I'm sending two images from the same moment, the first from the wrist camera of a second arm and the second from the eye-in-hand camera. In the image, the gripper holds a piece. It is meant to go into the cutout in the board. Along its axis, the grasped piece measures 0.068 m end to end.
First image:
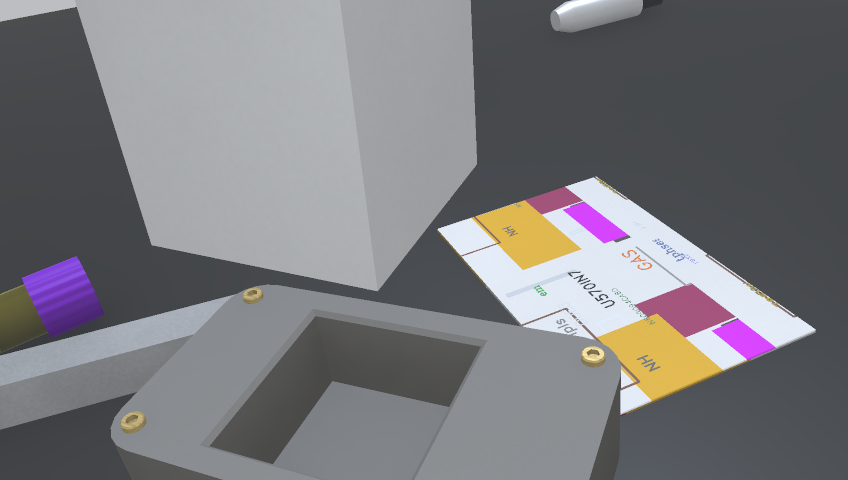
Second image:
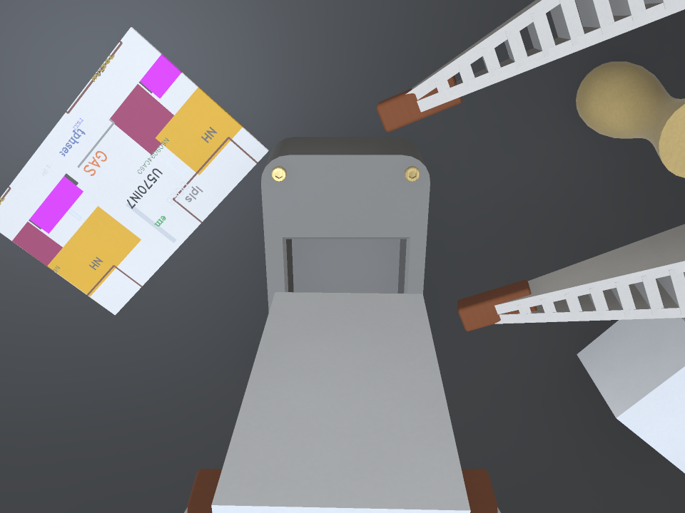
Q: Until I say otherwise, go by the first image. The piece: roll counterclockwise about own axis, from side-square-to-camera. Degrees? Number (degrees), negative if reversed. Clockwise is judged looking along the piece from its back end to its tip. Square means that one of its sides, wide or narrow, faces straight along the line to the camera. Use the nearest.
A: -34

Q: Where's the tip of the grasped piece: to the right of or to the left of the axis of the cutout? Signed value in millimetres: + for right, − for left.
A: 3

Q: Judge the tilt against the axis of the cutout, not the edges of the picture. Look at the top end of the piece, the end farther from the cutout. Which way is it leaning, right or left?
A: Right

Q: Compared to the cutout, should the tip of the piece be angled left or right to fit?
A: Right.

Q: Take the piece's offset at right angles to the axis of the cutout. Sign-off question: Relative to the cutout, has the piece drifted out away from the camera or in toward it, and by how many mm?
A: In toward the camera, 3 mm

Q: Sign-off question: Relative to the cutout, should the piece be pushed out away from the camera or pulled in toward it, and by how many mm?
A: Out away from the camera, 3 mm

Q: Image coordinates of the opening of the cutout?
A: (350, 390)

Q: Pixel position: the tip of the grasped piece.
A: (324, 202)

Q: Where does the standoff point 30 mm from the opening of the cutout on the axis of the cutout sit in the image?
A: (317, 255)

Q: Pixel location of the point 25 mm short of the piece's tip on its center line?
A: (297, 40)

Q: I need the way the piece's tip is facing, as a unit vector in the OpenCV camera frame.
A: [0.07, 0.84, 0.53]

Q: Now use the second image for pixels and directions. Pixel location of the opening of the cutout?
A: (346, 293)

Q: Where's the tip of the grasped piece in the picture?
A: (348, 356)

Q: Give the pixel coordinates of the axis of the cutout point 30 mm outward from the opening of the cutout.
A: (346, 345)

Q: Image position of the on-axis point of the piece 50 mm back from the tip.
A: (343, 505)

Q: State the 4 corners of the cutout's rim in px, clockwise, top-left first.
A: (285, 240), (406, 240), (401, 342), (290, 342)

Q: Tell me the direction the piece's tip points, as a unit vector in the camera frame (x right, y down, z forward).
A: [0.03, -0.38, 0.92]

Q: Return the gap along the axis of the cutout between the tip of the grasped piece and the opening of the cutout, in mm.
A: 41 mm

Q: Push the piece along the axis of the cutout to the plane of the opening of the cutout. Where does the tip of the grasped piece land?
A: (347, 282)

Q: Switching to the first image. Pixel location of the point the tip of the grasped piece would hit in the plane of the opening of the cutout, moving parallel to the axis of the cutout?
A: (368, 395)

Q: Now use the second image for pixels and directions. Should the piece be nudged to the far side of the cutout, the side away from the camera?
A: Yes
